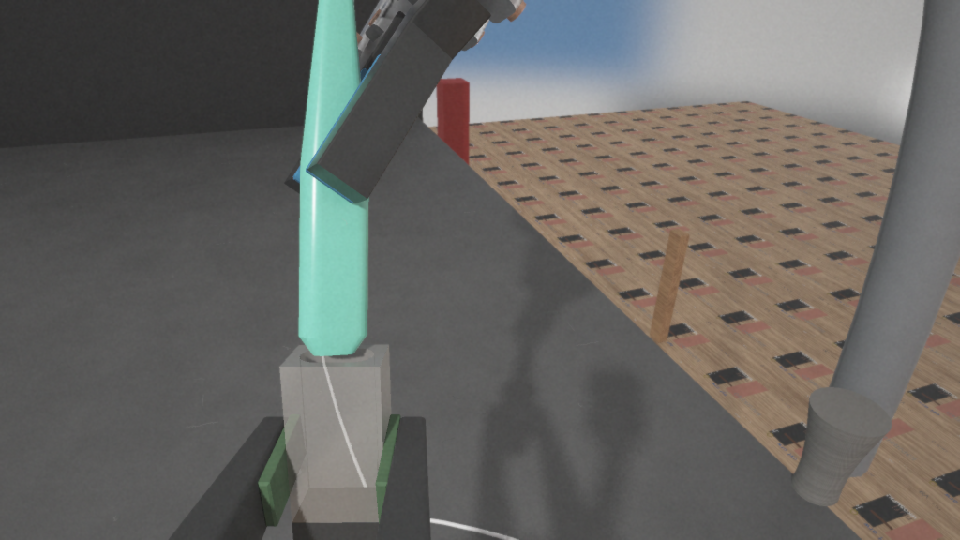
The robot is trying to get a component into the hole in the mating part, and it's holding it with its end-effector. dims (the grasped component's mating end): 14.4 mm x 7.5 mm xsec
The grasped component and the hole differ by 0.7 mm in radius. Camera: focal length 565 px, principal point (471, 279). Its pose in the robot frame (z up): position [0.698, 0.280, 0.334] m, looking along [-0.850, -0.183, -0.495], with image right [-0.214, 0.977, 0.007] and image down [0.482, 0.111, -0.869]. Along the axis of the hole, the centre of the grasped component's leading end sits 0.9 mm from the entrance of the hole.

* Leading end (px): (333, 354)
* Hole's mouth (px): (337, 355)
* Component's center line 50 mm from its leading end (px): (335, 118)
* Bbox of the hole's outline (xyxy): [299, 348, 374, 362]
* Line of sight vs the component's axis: 83°
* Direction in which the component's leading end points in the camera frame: [-0.01, 1.00, -0.01]
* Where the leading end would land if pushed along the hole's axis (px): (333, 358)
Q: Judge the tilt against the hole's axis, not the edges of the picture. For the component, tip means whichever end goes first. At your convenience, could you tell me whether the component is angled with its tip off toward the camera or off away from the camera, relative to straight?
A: Toward
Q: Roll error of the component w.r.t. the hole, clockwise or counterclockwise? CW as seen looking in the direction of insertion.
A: Counterclockwise
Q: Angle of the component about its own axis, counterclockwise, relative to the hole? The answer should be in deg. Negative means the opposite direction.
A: 31
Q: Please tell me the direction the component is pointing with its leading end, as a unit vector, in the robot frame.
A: [0.49, 0.10, -0.87]
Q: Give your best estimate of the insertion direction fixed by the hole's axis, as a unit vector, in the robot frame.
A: [0.29, 0.07, -0.96]
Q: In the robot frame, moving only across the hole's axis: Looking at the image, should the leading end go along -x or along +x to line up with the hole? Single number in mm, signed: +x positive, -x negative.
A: -2
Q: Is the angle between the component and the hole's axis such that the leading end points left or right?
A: Left
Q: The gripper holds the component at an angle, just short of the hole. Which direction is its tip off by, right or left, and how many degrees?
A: Left, 4 degrees
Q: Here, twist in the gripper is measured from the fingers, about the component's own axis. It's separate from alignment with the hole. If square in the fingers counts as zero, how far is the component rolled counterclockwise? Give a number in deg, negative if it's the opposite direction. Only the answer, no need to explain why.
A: -1
